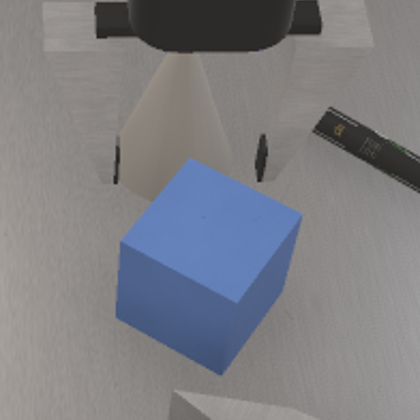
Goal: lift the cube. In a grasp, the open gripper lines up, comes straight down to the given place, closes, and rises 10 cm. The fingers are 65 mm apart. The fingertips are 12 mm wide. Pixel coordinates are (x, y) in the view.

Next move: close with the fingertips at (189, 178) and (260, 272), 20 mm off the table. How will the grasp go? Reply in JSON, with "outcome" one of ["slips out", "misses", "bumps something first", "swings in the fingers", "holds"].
{"outcome": "bumps something first"}
